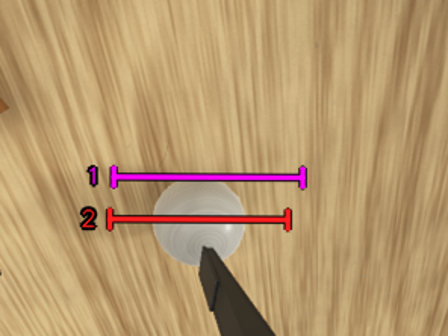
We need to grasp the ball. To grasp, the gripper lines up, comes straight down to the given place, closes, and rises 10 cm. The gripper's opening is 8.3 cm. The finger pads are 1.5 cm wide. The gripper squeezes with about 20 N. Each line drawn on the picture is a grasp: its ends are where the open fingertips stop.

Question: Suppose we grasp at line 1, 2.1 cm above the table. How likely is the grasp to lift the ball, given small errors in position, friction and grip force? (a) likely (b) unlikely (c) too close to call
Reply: b
